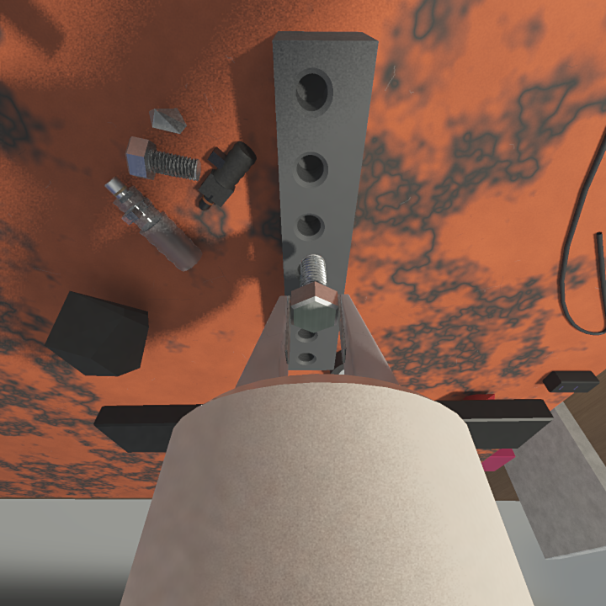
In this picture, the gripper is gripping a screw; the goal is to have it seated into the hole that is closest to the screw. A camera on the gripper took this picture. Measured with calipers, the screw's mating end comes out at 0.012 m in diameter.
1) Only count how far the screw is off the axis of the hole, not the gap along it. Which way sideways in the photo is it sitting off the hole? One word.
right
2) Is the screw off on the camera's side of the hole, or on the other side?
the other side
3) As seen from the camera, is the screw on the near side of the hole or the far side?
far
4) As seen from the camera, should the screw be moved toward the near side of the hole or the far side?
near
